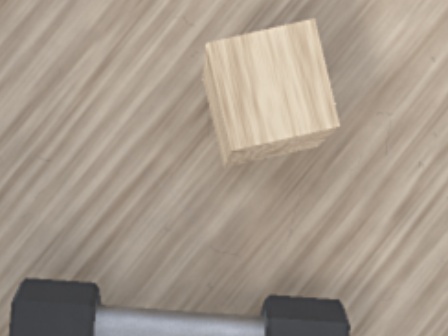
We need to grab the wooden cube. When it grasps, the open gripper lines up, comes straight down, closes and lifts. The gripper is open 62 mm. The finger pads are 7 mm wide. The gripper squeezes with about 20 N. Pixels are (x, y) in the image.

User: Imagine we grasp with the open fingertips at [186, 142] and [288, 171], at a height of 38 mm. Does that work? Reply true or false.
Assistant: false
